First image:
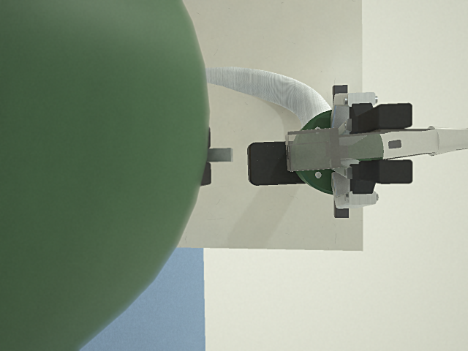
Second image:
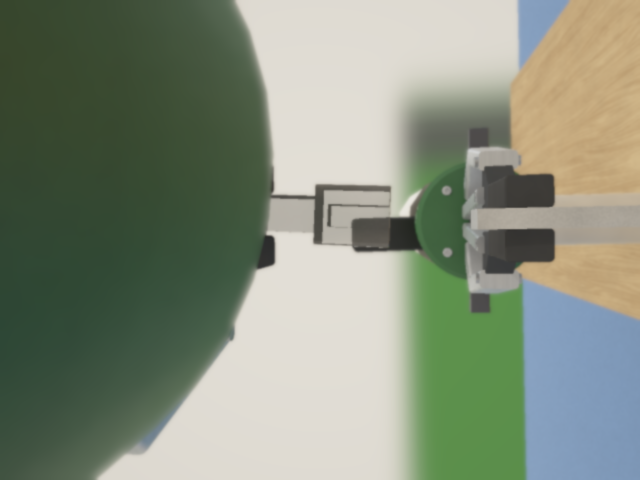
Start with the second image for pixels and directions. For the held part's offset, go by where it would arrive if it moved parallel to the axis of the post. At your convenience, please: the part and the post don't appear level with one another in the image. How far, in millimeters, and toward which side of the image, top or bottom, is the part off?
Toward the top, 1.0 mm
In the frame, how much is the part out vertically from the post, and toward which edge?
1.0 mm, toward the top edge
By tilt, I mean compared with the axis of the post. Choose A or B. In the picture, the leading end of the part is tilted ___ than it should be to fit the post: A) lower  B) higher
A
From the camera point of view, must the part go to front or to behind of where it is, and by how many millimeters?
To behind, 5.0 mm
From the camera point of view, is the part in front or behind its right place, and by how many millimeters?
In front, 5.0 mm
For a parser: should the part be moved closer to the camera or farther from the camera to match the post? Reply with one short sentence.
It should be moved farther from the camera.
